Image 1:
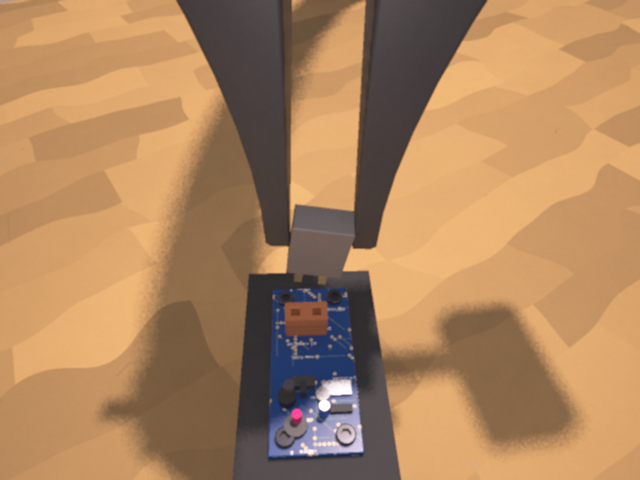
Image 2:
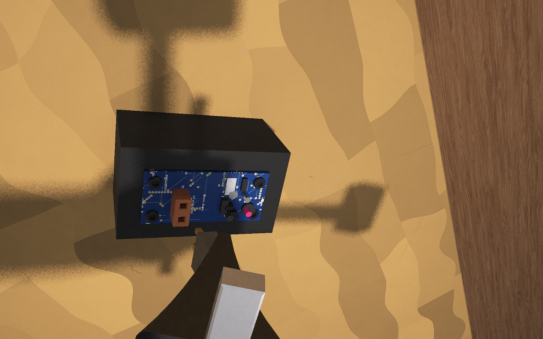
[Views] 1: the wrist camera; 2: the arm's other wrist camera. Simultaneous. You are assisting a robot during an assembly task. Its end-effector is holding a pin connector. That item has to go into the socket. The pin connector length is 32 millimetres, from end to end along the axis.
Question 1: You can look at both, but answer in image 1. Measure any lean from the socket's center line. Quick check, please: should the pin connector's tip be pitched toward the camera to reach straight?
Yes
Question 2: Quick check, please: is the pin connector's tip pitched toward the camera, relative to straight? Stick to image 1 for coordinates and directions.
No
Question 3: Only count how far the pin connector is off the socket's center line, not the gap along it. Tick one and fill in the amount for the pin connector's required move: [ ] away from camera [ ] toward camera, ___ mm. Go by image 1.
Away from camera, 3 mm
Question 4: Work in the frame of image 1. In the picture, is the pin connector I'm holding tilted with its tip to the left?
Yes
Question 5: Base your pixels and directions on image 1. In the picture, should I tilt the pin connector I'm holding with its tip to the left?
No
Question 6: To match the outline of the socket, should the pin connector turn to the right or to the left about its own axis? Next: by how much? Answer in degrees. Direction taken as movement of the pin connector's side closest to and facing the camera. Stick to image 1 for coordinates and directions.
4° right
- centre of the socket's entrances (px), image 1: (306, 310)
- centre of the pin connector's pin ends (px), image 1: (309, 279)
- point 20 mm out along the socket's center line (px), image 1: (305, 278)
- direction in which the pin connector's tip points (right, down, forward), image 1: [-0.14, 0.59, 0.80]
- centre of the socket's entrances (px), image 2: (182, 213)
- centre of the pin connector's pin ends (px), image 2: (196, 237)
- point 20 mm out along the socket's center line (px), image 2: (189, 237)
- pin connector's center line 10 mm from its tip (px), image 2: (203, 248)
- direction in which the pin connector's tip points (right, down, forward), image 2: [-0.45, -0.35, 0.82]
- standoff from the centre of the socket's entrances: 23 mm
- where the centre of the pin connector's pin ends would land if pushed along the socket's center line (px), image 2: (187, 210)
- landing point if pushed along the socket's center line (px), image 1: (309, 316)
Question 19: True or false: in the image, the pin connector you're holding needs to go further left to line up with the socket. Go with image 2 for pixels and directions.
True
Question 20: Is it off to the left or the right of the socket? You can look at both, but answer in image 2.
right
